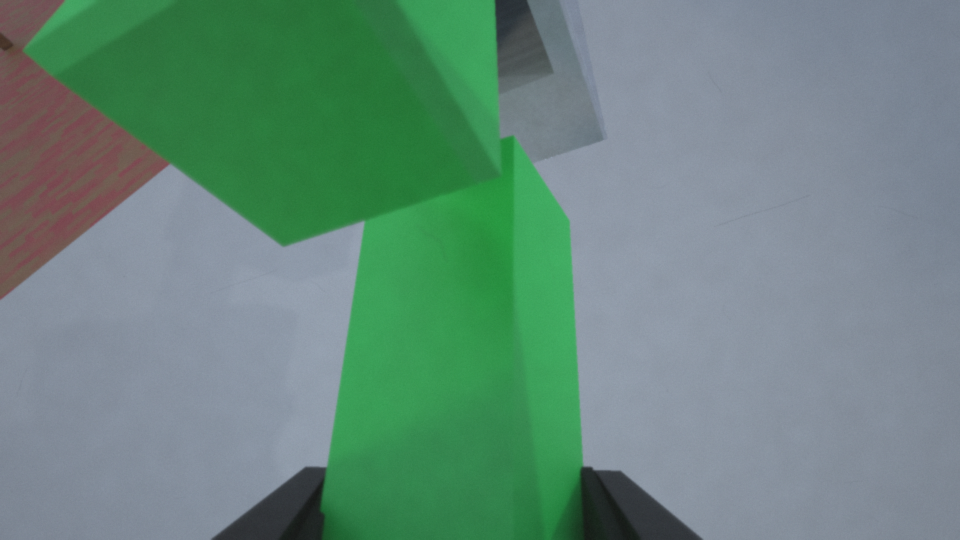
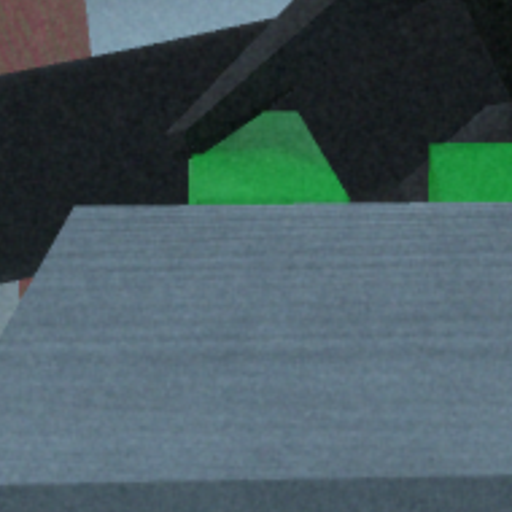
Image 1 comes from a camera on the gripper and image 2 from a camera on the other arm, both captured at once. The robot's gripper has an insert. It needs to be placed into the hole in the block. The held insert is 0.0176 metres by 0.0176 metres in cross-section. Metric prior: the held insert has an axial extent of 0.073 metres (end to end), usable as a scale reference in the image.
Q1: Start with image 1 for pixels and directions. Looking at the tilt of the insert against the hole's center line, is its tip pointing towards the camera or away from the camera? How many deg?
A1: 8 degrees towards

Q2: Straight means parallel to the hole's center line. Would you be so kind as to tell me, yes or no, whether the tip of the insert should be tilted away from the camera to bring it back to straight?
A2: Yes

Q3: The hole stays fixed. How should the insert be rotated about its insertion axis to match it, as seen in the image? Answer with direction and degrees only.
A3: clockwise 2 degrees

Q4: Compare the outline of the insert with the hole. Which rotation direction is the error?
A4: Counterclockwise

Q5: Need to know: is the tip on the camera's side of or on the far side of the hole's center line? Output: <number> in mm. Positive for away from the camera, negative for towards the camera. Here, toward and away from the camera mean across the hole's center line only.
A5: 6.5

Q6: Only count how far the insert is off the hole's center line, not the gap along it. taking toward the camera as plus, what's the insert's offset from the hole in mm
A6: -6.5 mm

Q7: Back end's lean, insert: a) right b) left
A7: b

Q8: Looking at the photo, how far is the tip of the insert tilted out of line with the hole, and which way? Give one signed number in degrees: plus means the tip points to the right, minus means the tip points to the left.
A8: 2°

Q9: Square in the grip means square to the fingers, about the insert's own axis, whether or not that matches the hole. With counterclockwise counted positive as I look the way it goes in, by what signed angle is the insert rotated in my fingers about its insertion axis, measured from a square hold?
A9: 29°

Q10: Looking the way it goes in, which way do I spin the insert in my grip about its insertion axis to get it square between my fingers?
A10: Clockwise
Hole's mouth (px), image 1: (469, 44)
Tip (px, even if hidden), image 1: (476, 192)
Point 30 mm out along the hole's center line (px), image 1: (466, 220)
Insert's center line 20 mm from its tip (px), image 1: (469, 354)
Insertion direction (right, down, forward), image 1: [0.00, -0.84, 0.55]
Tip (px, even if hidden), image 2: (273, 275)
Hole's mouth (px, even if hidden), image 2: (325, 324)
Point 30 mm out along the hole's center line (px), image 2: (327, 233)
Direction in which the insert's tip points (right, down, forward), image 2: [0.15, 0.24, -0.96]
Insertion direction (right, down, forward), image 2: [0.04, 0.33, -0.94]
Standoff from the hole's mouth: 20.5 mm
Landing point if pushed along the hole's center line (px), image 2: (265, 342)
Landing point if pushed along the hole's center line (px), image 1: (476, 86)

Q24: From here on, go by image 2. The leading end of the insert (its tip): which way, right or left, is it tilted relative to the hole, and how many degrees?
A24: Right, 6°

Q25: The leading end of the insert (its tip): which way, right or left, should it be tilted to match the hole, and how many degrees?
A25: Left, 6°

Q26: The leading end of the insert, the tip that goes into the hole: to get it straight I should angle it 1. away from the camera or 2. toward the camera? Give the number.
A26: 1

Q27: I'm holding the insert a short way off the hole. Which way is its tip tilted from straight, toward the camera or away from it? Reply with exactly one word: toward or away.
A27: toward
